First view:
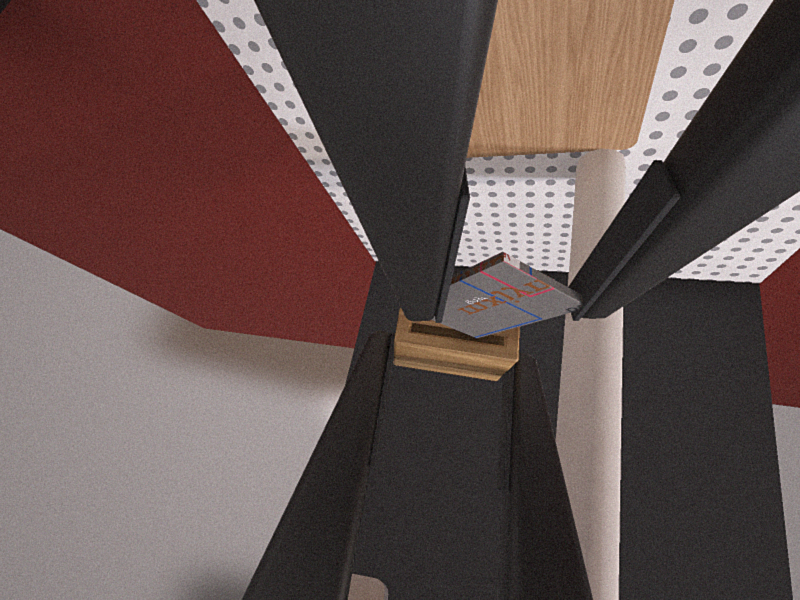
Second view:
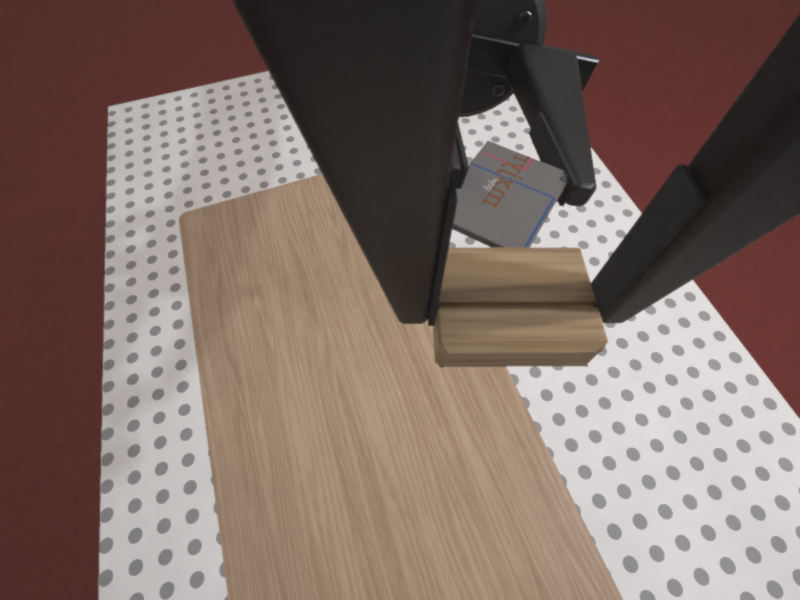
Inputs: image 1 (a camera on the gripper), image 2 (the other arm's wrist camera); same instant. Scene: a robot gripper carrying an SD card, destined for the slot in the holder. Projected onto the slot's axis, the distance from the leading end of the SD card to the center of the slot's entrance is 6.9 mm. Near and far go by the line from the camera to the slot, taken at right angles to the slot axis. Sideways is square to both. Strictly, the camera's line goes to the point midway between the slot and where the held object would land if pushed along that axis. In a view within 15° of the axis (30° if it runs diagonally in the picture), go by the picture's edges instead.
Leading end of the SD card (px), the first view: x=441, y=319
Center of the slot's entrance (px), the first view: x=457, y=333
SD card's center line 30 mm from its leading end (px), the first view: x=540, y=284
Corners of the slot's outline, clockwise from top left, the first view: x=412, y=321, x=504, y=335, x=504, y=345, x=410, y=330
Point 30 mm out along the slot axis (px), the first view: x=481, y=282
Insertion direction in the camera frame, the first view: [-0.02, 0.40, 0.92]
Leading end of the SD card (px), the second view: x=475, y=237
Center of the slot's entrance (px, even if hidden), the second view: x=501, y=260
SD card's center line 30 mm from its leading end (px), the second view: x=524, y=163
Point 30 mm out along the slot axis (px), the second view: x=485, y=168
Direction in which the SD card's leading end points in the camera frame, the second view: [-0.52, 0.72, -0.45]
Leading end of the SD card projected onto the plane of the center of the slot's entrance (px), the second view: x=478, y=261
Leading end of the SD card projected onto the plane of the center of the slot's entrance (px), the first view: x=438, y=329

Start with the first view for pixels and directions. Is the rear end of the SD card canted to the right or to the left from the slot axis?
Right

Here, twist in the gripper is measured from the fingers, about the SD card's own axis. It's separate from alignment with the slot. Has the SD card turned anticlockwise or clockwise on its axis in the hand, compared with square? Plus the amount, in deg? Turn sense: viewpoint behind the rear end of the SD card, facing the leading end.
Clockwise, 12 degrees

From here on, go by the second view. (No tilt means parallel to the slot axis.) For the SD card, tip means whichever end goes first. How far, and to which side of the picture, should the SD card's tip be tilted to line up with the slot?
31° to the right

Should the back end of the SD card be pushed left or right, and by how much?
Left, 31°
